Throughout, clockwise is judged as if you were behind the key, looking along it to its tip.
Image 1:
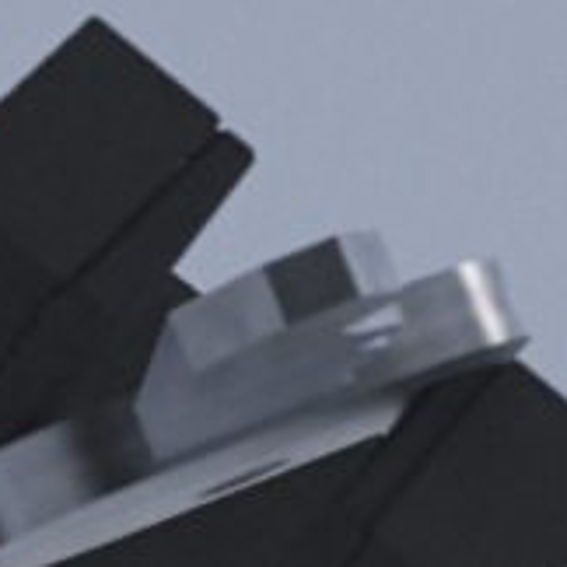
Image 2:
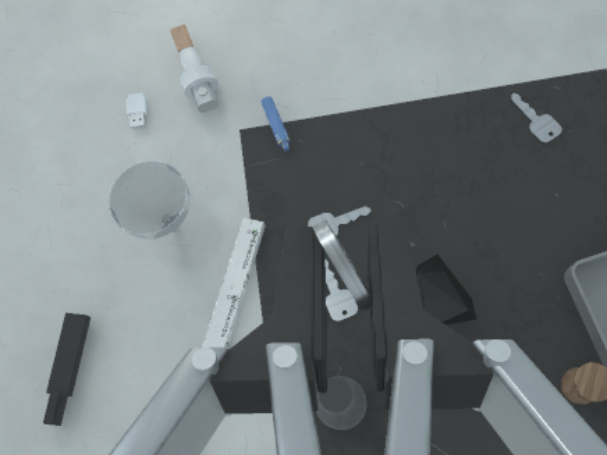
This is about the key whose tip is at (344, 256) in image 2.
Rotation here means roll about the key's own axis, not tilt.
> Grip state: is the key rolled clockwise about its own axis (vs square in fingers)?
no
